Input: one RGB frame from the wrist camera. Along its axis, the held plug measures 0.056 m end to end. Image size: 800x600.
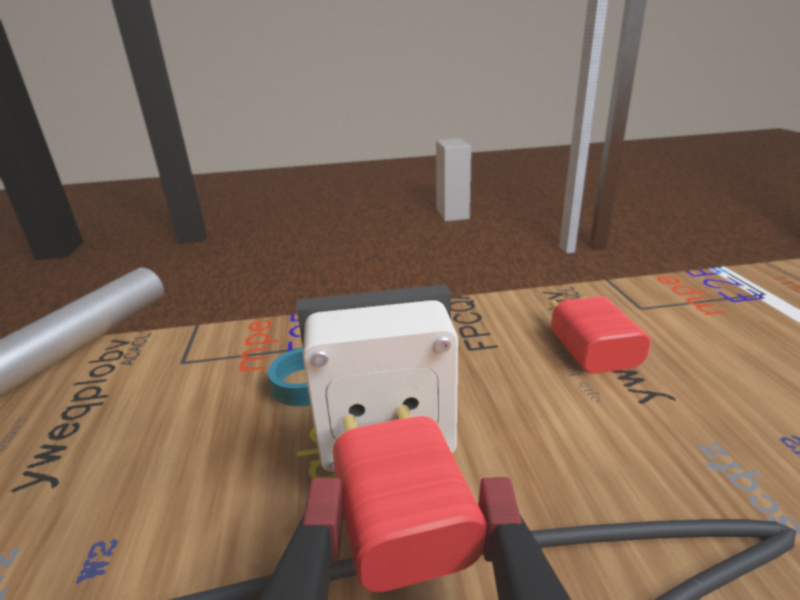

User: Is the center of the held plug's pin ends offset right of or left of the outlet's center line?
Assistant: left

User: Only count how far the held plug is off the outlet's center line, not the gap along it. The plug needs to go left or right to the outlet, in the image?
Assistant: Right

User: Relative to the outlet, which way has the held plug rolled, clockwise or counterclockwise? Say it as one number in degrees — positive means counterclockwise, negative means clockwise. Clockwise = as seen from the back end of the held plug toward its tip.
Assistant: -3

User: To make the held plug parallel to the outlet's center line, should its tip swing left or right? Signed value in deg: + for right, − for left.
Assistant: 8

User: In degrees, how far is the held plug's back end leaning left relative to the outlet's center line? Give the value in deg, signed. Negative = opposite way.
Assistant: -8

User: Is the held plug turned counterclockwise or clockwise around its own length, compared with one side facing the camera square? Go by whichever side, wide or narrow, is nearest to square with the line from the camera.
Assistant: clockwise

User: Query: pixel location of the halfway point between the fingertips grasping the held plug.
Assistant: (410, 497)

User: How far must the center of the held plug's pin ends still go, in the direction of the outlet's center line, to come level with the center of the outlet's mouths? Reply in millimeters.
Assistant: 2 mm

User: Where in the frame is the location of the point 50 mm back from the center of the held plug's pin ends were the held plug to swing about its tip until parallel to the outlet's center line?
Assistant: (393, 541)

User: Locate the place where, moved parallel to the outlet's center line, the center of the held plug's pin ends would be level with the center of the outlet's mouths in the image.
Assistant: (375, 410)

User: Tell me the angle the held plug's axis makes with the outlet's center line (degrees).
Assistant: 8 degrees
